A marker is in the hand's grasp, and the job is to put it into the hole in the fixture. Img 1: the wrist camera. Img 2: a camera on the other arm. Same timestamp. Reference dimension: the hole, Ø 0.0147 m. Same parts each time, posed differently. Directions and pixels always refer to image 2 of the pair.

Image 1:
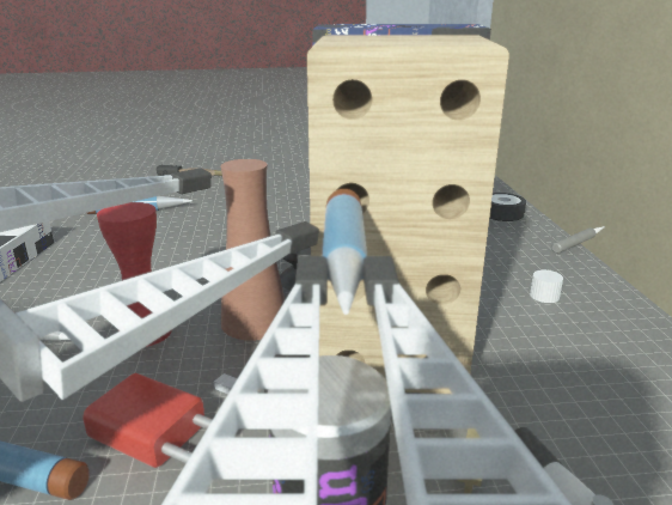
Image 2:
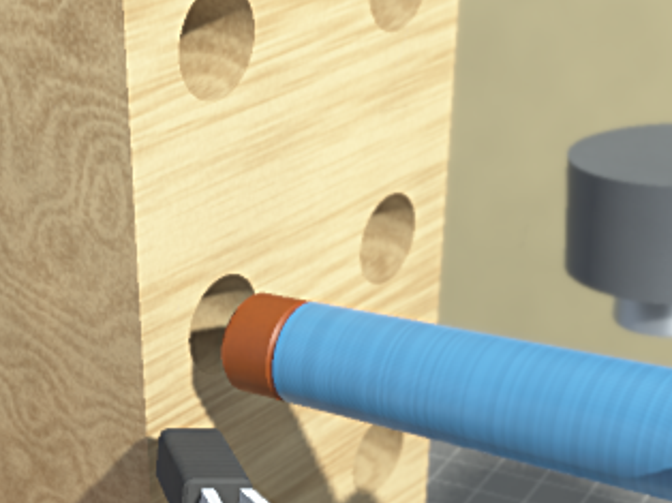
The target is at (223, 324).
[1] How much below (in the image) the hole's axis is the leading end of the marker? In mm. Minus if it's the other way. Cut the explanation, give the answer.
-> 1.2
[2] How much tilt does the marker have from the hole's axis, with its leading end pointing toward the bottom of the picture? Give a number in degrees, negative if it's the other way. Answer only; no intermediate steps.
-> 4

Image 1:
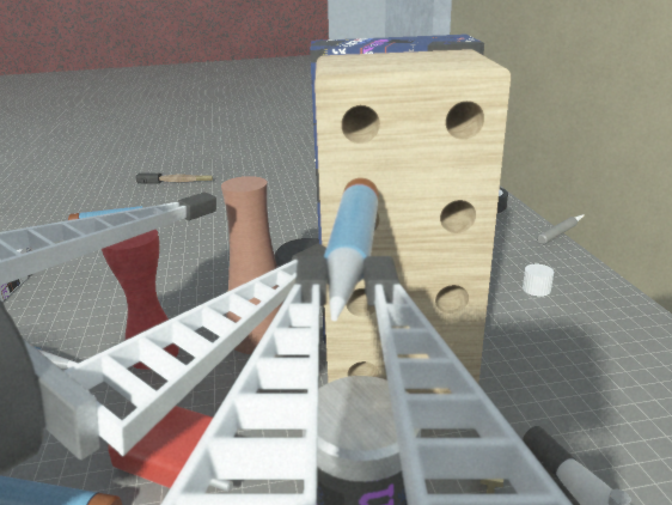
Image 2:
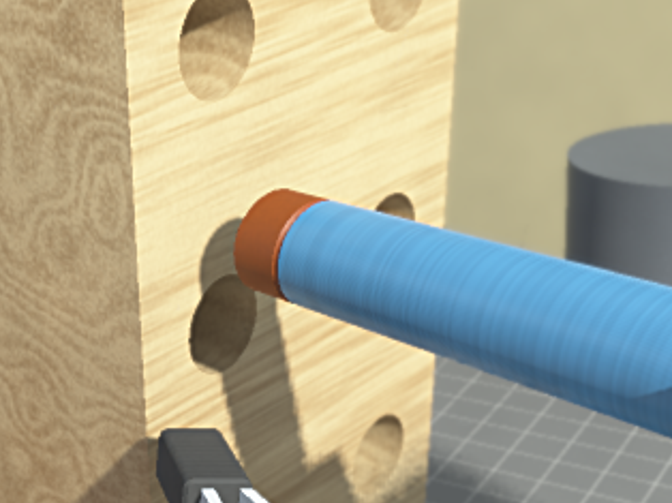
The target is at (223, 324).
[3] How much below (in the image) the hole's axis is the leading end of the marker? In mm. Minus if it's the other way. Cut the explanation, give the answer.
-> -12.7
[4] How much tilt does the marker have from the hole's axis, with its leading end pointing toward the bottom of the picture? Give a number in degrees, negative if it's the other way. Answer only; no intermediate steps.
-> -4

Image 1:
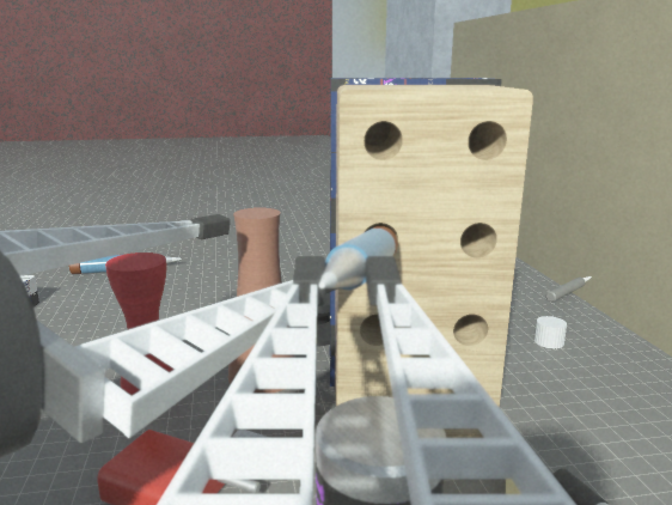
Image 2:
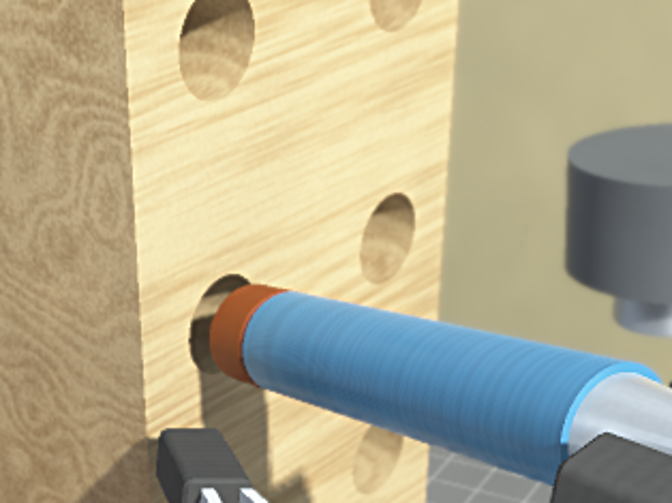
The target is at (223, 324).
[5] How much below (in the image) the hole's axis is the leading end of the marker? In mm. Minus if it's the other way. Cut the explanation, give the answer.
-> 0.0
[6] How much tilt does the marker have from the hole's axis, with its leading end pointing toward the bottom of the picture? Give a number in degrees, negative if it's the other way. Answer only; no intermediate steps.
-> 1

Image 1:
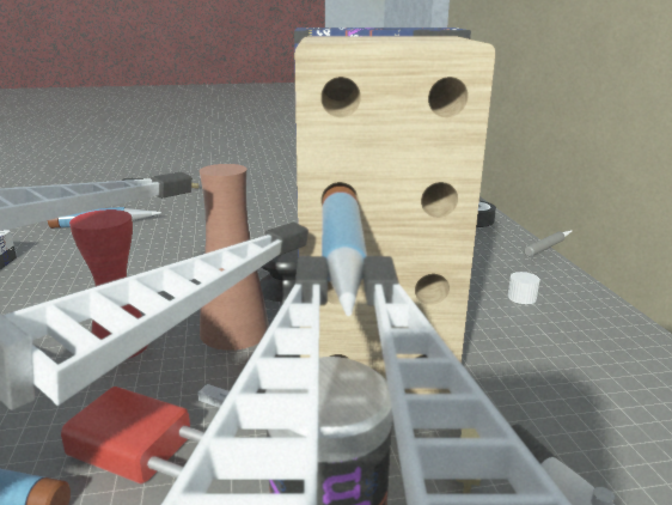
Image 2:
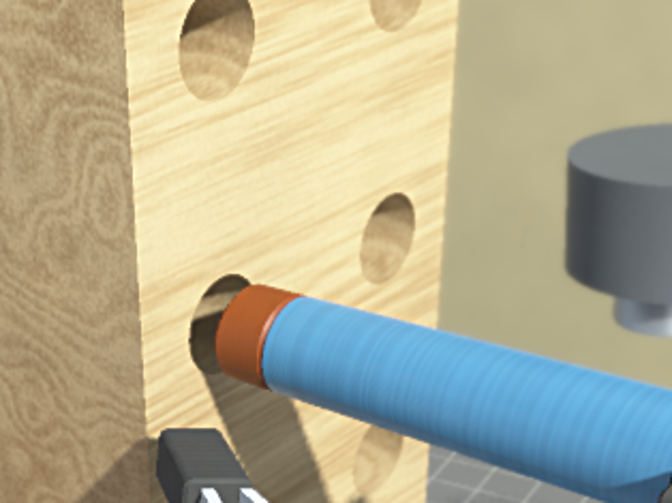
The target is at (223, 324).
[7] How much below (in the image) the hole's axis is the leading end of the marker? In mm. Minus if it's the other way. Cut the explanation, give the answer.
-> 0.0
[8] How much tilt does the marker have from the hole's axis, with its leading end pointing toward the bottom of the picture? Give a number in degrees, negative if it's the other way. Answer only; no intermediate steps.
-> 0

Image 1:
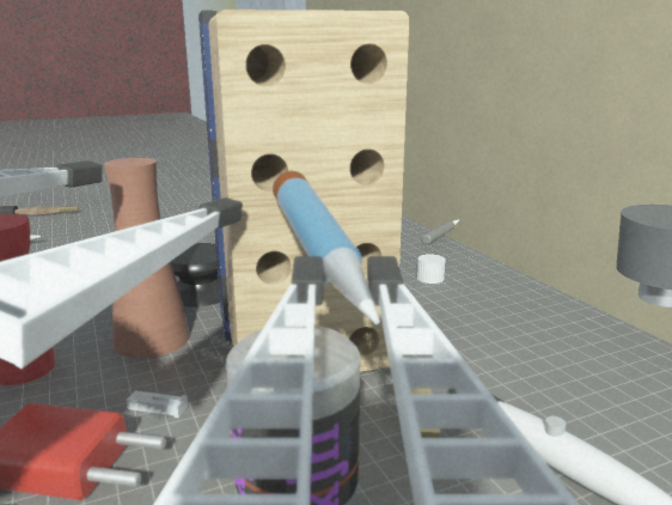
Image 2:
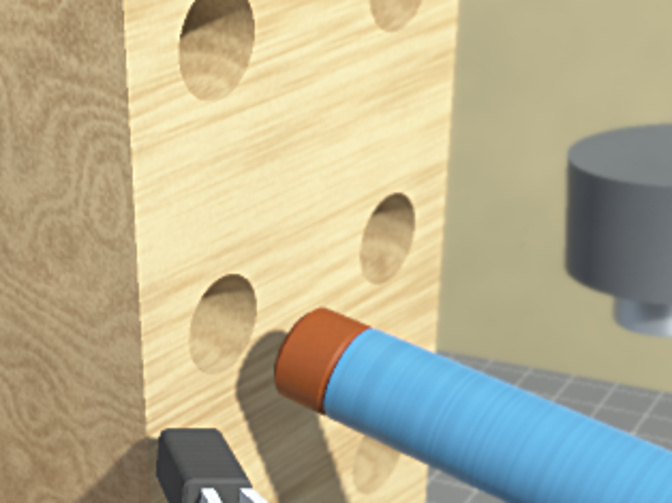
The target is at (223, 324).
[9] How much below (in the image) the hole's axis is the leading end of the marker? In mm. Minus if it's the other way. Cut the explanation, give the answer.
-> 0.4
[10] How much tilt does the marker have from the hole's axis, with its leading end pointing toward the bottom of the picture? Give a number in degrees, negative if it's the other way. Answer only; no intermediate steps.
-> -7
